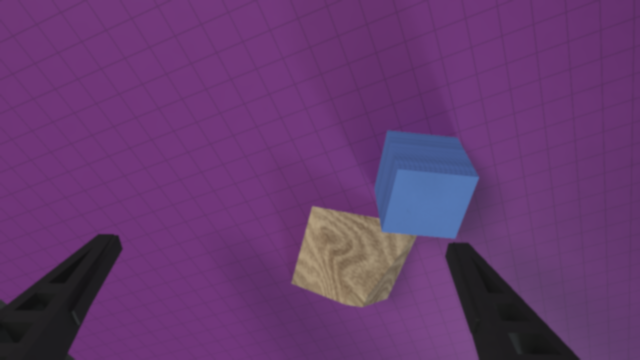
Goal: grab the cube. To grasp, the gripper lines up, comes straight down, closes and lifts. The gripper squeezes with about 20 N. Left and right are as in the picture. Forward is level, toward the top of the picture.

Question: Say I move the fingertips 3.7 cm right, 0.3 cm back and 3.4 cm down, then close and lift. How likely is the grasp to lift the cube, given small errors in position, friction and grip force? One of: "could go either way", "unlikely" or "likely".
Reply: could go either way

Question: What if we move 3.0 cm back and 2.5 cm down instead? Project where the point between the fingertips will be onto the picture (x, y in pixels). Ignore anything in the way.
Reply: [292, 255]

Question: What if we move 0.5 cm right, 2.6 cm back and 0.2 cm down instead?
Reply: [301, 294]

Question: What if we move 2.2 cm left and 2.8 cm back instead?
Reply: [228, 302]

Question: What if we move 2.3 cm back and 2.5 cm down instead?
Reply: [291, 244]
